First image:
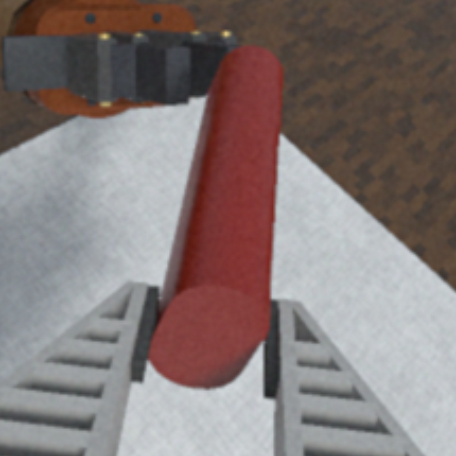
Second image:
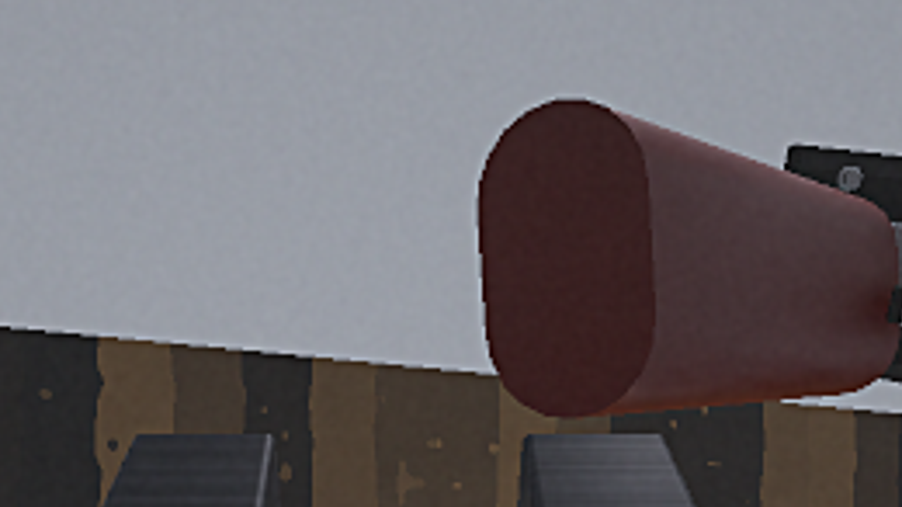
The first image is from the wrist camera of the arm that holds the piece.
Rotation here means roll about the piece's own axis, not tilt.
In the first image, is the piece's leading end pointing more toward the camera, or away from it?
away
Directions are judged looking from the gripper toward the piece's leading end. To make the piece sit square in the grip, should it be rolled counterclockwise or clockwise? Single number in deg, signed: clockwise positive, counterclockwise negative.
-16
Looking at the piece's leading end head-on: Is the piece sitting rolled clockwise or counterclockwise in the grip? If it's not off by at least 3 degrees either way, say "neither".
counterclockwise
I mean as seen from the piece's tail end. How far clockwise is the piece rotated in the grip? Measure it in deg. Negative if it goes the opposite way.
16
